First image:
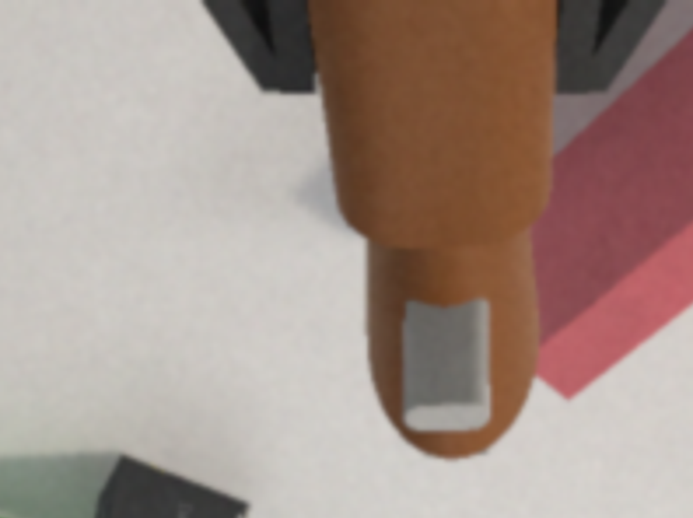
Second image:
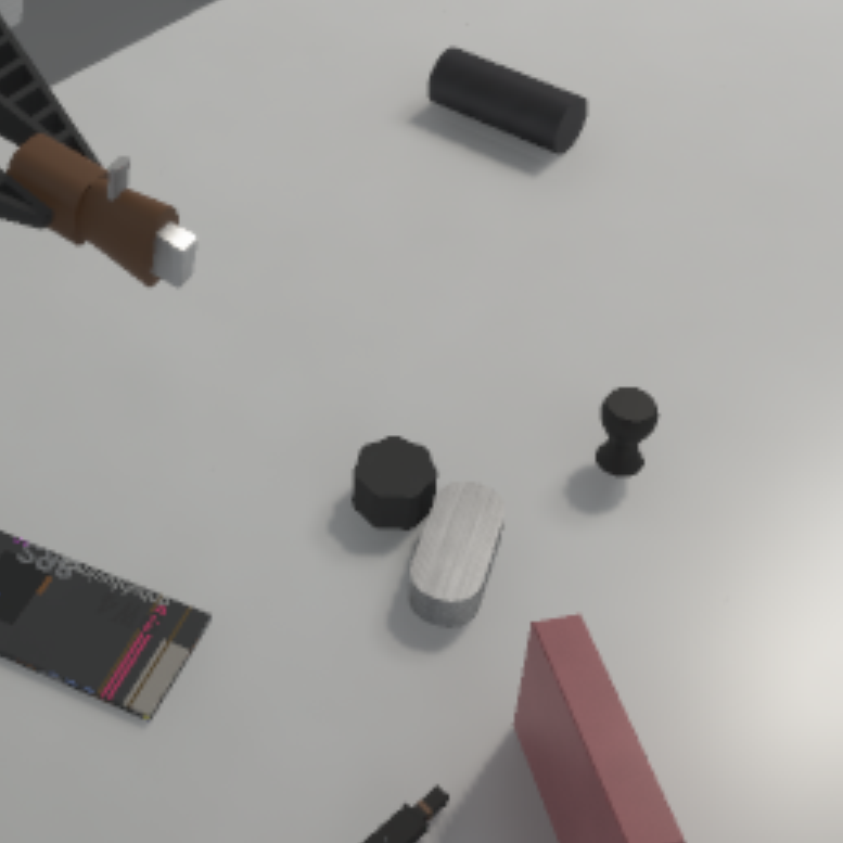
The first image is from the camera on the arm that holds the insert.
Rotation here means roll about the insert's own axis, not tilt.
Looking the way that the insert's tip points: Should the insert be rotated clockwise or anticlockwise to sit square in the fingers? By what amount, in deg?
0°
